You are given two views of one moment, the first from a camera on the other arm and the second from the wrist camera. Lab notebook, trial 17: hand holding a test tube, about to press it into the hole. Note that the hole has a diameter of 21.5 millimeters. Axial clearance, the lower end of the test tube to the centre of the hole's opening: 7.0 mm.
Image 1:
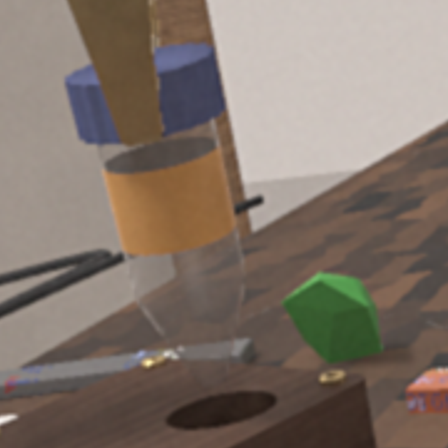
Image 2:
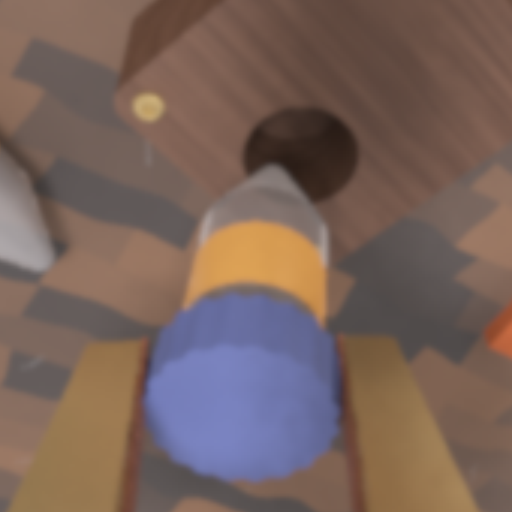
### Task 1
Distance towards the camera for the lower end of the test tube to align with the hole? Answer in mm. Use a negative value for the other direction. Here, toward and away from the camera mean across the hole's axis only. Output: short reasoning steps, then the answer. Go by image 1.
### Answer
Image 1: leading end at [212, 381], hole at [221, 409]
Image 2: leading end at [272, 178], hole at [301, 157]
Let g be the gap along the axis, d the offset away from image 1's camera, and s the offset to the right in image 1
s ≈ -0.4 mm
In image 1 it looks 5.2 mm out along the axis: 0.96 g + 0.28 d = 5.2
In image 2 it looks -5.3 mm across the axis (right is positive): 1.0 d - 0.08 s = -5.3
Solving: g = 7.0 mm, d = -5.3 mm
Answer: -5.3

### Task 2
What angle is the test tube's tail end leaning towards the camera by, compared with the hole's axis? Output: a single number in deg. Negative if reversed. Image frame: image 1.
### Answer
+6

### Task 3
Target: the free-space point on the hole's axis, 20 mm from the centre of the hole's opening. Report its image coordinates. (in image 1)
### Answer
[198, 305]

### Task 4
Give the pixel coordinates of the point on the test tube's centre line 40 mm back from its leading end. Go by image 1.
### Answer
[161, 161]

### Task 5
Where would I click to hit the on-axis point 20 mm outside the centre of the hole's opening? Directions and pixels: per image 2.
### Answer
[307, 221]

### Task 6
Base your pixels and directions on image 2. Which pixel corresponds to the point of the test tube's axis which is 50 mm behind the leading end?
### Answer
[245, 384]

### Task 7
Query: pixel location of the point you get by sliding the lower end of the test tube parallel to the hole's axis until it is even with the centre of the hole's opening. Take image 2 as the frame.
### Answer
[271, 156]

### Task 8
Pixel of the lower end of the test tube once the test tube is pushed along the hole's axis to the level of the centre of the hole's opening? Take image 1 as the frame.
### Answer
[220, 418]

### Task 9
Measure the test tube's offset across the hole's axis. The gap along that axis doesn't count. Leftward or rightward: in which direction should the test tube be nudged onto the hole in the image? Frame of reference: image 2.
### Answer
Rightward

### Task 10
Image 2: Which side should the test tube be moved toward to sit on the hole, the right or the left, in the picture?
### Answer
right

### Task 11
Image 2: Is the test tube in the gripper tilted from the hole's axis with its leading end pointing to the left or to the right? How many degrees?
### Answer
right, 6 deg
